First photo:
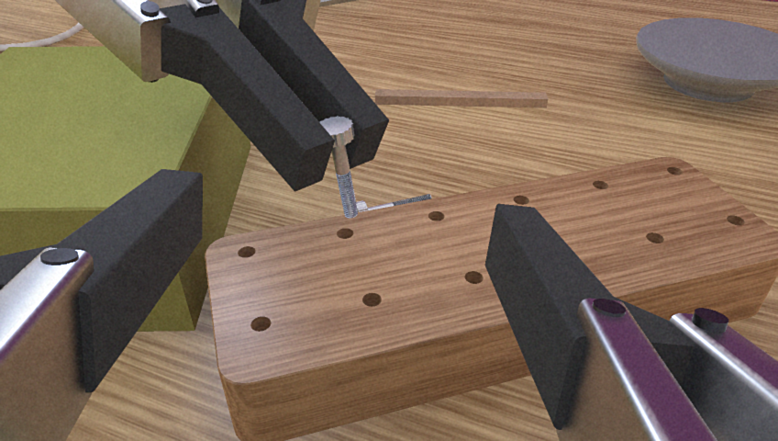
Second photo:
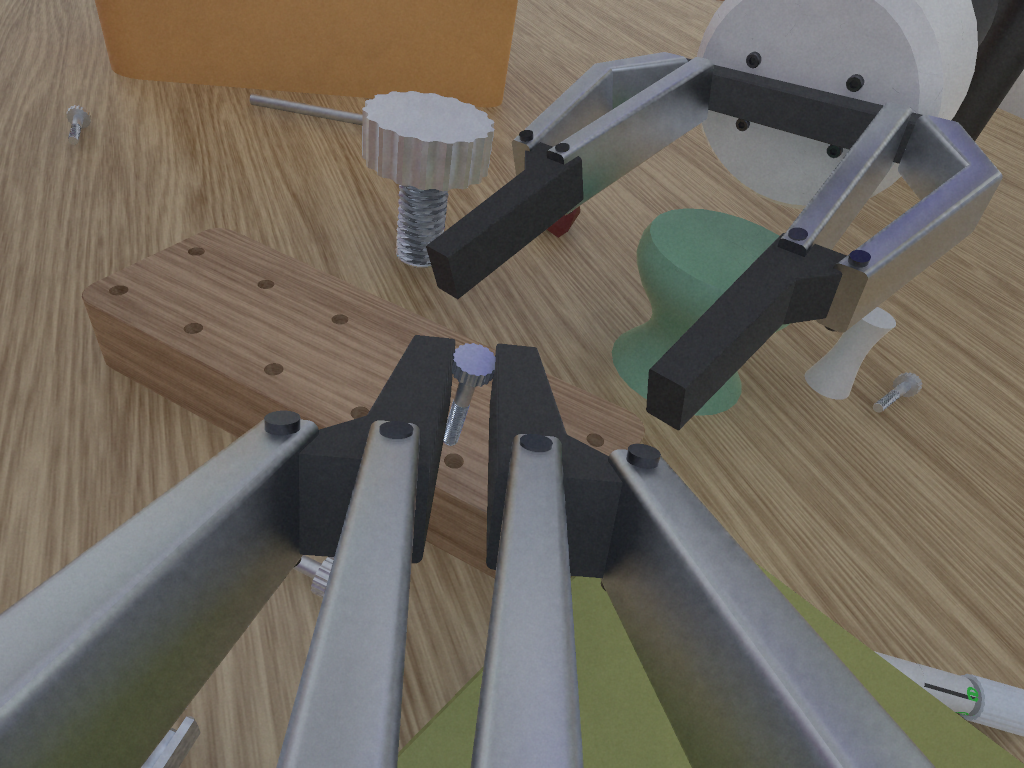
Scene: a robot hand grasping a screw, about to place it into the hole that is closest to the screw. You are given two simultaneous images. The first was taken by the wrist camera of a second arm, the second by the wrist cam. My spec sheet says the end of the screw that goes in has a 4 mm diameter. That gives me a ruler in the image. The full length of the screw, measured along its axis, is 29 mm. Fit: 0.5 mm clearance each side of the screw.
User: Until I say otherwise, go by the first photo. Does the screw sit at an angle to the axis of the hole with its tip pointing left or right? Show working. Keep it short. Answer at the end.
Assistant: Tip at (351, 214)
20 mm back along its center line: (339, 154)
If it were straight, that would be at (348, 153)
The difference has a component of 9.1 px left
At about 3.8 px/mm, that's 9.1 / 3.8 = 2.4 mm
Its top leans asin(2.4 / 20) = 7° that way, so its tip points right
Answer: right

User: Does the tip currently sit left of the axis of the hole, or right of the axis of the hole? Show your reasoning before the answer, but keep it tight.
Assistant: Tip at (351, 214), hole at (345, 233)
Gap along the axis ≈ 6.5 mm
Pushed straight in, it lands at (352, 232)
Its miss has a component of 7.1 px right
Scale that way ≈ 3.45 px/mm
Offset = 7.1 / 3.45 = 2.1 mm
Answer: right

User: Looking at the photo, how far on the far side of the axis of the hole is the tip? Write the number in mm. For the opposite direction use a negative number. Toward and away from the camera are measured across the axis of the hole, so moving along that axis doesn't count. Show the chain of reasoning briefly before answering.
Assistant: The first photo: tip at (351, 214), hole at (345, 233)
The second photo: tip at (449, 439), hole at (453, 460)
Let g be the gap along the axis, d the offset away from the first photo's camera, and s the offset to the right in the first photo
s ≈ 2.1 mm
In the first photo it looks 5.3 mm out along the axis: 0.78 g + 0.62 d = 5.3
In the second photo it looks 4.9 mm out along the axis: 0.64 g - 0.62 d + 0.44 s = 4.9
Solving: g = 6.5 mm, d = 0.3 mm
Answer: 0.3
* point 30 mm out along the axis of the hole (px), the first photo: (340, 143)
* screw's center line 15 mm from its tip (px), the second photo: (462, 400)
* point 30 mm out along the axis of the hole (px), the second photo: (468, 372)
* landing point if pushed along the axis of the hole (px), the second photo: (447, 456)
